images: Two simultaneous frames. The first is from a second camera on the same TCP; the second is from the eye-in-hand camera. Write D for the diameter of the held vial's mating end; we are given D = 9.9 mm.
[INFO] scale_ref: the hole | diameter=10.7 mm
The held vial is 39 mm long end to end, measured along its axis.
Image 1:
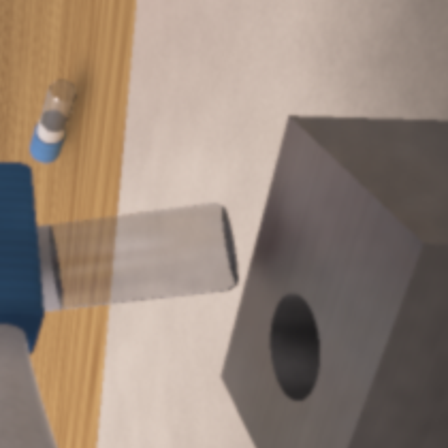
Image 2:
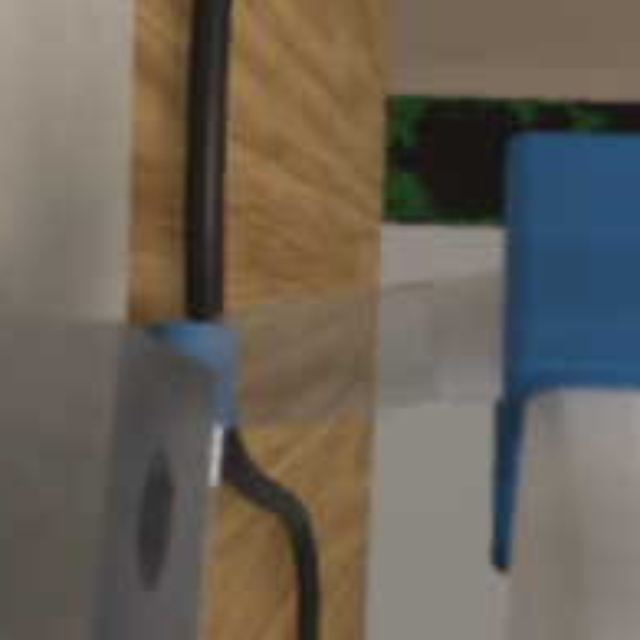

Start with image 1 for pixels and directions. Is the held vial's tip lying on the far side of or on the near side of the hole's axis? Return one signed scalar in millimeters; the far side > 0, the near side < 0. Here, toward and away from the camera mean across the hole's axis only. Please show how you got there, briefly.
Image 1: tip at (230, 245), hole at (293, 346)
Image 2: tip at (224, 372), hole at (156, 518)
Let g be the gap along the axis, d the offset away from image 1's camera, and s the offset downward in image 1
s ≈ -10.3 mm
In image 1 it looks 5.9 mm out along the axis: 0.91 g + 0.42 d + 0.03 s = 5.9
In image 2 it looks -11.8 mm across the axis (down is positive): -0.82 d + 0.58 s = -11.8
Solving: g = 3.5 mm, d = 7.1 mm
=> 7.1
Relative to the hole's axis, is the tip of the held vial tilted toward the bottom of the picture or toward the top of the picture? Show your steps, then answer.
Tip at (230, 245)
10 mm back along its center line: (136, 256)
If it were straight, that would be at (139, 242)
The difference has a component of 13.6 px toward the bottom of the picture
At about 8.93 px/mm, that's 13.6 / 8.93 = 1.5 mm
Its tail end leans asin(1.5 / 10) = 9° that way, so its tip points toward the top of the picture
=> up
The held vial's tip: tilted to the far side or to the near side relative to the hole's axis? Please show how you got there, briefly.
If it were straight, the held vial would be seen about 69° from end-on
It's seen about 84° from end-on
Its tail end leans 84 - 69 = 15° to the far side, so its tip points to the near side
=> near side
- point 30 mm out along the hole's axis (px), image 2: (549, 533)
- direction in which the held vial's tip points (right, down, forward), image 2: [-0.95, 0.17, 0.25]
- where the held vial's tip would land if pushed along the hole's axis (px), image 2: (182, 370)
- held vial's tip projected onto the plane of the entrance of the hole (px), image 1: (261, 246)
